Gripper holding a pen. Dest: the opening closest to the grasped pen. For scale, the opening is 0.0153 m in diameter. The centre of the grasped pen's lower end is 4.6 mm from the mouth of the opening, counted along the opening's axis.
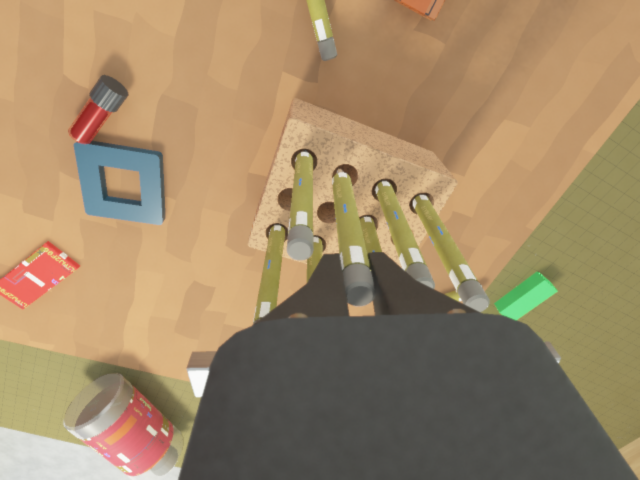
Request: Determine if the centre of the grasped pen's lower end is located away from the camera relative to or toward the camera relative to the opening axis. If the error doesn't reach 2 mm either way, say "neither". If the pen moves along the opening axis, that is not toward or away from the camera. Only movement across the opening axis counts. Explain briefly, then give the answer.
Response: Leading end at [339, 168], opening at [345, 176]
Gap along the axis ≈ 4.6 mm
Pushed straight in, it lands at [338, 165]
Its miss has a component of 11.7 px toward the camera
Scale that way ≈ 1.63 px/mm
Offset = 11.7 / 1.63 = 7.2 mm
=> Toward
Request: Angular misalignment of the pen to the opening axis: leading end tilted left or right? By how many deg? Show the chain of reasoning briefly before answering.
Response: Leading end at [339, 168]
50 mm back along its center line: [345, 206]
If it were straight, that would be at [346, 209]
The difference has a component of 0.3 px left
At about 2.23 px/mm, that's 0.3 / 2.23 = 0.1 mm
Its tail end leans asin(0.1 / 50) = 0° that way
=> 0°
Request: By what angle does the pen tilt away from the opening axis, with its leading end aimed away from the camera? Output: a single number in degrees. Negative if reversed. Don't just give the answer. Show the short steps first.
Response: If it were straight, the pen would be seen about 21° from end-on
It's seen about 20° from end-on
Its tail end leans 21 - 20 = 1° toward the camera, so its leading end points away from the camera
=> 1
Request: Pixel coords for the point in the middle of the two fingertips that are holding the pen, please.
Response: [353, 259]
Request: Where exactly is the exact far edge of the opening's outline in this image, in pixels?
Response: [347, 188]
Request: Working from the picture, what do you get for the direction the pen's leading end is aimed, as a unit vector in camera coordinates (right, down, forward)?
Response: [-0.01, -0.51, 0.86]
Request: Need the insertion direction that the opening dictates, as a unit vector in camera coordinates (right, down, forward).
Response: [-0.02, -0.54, 0.84]
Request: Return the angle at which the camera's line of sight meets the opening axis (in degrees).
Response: 23°
